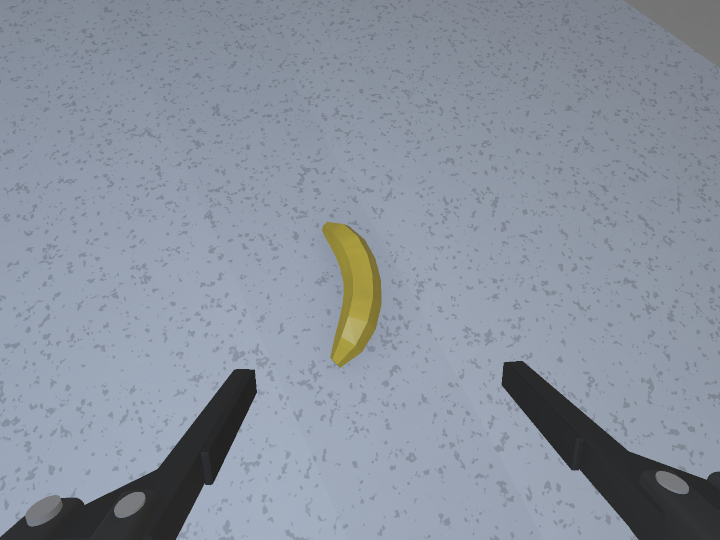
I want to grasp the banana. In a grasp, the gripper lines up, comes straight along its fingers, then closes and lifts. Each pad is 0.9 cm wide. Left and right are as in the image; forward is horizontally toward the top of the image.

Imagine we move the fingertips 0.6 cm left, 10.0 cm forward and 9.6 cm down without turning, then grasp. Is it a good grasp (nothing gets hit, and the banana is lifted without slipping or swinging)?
No.

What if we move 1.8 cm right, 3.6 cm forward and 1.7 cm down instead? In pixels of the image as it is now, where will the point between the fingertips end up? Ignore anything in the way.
(415, 294)

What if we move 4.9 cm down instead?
(372, 383)

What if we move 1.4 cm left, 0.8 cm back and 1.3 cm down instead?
(340, 402)
